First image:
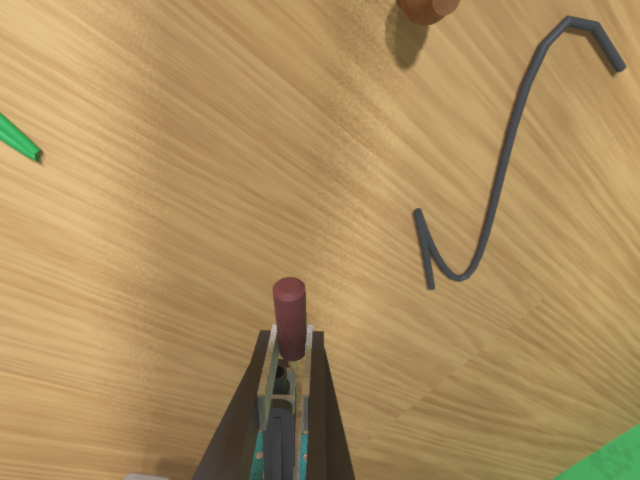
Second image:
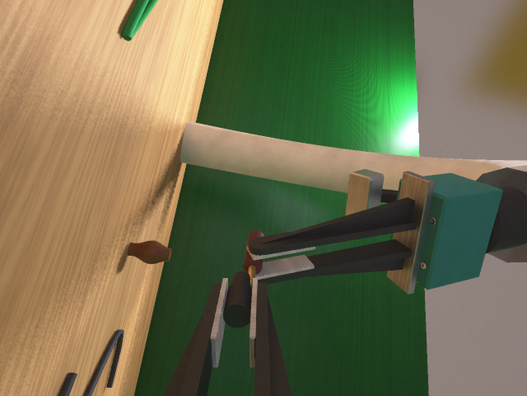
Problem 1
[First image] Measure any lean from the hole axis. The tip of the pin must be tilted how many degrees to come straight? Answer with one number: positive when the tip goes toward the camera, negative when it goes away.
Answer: +2°

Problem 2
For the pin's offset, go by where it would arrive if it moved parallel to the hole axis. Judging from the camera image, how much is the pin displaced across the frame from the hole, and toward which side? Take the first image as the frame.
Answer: 7.9 mm toward the right

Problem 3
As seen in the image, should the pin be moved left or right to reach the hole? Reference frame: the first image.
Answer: Left

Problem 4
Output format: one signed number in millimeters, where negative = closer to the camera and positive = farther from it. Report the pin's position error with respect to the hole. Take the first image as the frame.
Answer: -4.6

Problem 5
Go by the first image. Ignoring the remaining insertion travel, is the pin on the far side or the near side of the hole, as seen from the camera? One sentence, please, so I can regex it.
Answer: It is on the near side.

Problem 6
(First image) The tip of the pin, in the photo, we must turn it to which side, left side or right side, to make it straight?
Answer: left

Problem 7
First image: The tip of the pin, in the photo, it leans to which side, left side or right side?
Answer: right

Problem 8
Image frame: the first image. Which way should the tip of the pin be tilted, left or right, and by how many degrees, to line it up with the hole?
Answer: Left, 3 degrees
